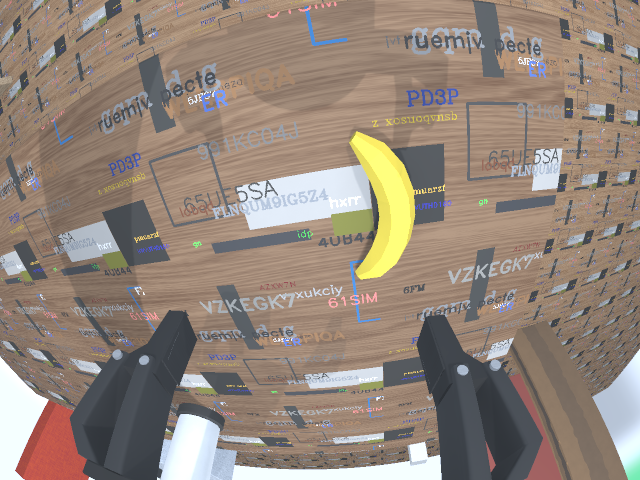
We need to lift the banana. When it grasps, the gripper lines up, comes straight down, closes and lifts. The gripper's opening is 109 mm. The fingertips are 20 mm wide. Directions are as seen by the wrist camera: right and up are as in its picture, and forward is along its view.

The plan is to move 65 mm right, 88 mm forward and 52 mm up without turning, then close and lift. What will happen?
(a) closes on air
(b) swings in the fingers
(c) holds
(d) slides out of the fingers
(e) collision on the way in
c

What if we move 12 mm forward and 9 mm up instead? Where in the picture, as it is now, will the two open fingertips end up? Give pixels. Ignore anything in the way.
(199, 303) and (414, 307)

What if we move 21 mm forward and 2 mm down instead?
(207, 318) and (407, 322)

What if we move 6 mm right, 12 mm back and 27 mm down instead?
(198, 388) and (434, 392)

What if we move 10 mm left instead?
(174, 324) and (401, 332)
